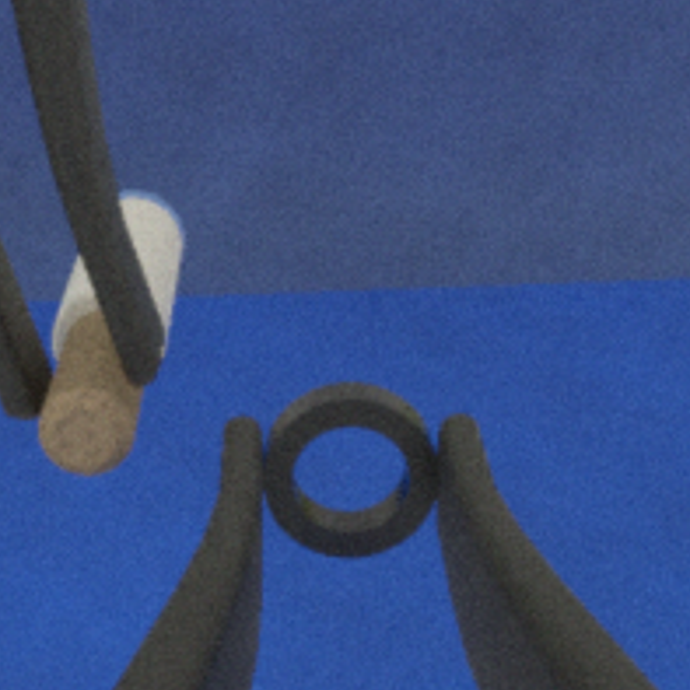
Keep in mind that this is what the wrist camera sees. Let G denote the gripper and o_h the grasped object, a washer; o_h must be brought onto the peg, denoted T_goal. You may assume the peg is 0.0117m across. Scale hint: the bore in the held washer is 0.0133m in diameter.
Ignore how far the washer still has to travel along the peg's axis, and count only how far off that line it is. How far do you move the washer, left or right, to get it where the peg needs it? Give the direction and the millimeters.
31 mm left

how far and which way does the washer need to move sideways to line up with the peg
31 mm left

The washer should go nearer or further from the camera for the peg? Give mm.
Further, 3 mm.
